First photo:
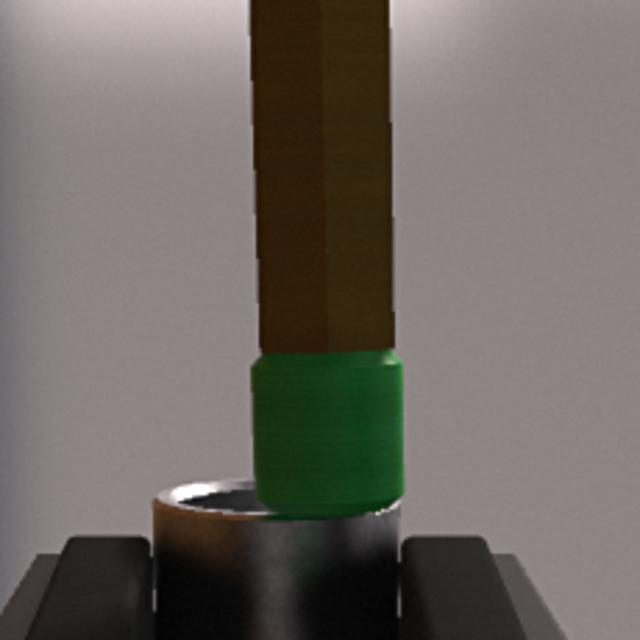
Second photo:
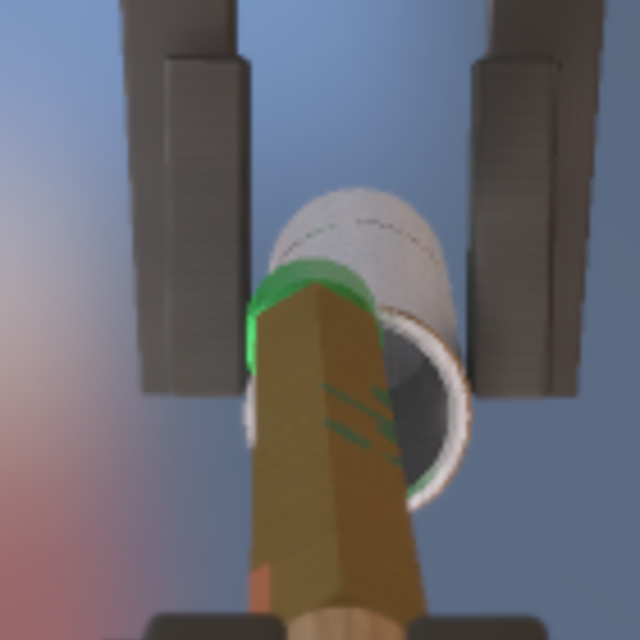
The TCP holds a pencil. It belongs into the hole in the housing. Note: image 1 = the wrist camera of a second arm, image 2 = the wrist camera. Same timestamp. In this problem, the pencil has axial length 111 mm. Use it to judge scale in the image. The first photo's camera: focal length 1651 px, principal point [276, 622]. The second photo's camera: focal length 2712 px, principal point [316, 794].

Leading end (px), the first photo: [329, 508]
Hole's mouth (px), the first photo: [276, 495]
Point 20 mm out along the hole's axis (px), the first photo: [276, 223]
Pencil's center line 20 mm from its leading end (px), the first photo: [323, 218]
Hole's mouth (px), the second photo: [358, 416]
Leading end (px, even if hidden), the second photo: [312, 320]
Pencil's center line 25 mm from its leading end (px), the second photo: [318, 390]
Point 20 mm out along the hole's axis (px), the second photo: [359, 473]
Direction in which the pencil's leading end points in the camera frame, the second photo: [-0.02, -0.37, 0.93]
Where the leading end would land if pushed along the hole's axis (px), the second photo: [312, 319]
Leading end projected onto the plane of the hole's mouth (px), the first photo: [329, 512]
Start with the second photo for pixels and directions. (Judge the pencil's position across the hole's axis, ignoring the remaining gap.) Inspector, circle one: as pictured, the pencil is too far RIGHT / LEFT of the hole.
Left
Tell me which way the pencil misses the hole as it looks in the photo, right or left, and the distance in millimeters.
Left, 3.8 millimeters
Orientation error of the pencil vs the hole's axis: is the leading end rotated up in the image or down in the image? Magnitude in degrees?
1° up
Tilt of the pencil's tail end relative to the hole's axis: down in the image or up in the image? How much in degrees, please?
1° down
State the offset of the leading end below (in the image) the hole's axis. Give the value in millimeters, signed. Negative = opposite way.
-8.0
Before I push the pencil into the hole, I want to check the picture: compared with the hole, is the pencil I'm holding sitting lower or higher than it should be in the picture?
higher
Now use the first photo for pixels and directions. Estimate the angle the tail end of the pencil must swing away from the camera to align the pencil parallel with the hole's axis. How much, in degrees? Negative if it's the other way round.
-1
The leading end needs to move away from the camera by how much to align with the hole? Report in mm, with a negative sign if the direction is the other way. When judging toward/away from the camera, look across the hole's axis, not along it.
7.9
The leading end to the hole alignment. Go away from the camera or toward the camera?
Away
